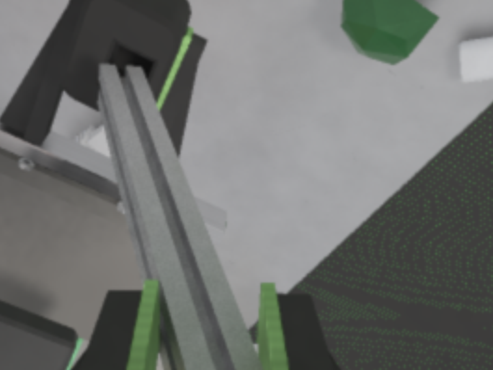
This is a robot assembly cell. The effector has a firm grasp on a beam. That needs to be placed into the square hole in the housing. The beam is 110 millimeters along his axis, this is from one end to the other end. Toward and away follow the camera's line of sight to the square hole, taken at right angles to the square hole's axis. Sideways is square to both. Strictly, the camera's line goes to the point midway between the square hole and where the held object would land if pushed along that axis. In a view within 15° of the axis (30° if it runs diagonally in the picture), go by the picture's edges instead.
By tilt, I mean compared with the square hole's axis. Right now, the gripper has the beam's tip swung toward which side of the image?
Left
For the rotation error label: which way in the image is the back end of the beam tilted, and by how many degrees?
Right, 16.8°
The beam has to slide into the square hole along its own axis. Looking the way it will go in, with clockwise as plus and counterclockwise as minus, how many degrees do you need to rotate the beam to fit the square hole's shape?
+17.5°
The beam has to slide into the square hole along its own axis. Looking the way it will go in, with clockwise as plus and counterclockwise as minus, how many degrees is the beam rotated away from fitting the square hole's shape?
-17.5°
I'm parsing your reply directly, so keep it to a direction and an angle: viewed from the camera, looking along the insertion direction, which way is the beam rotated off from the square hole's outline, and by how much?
counterclockwise 17.5°
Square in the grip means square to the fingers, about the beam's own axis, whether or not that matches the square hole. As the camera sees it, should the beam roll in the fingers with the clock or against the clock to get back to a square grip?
against the clock
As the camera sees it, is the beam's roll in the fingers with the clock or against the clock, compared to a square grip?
with the clock
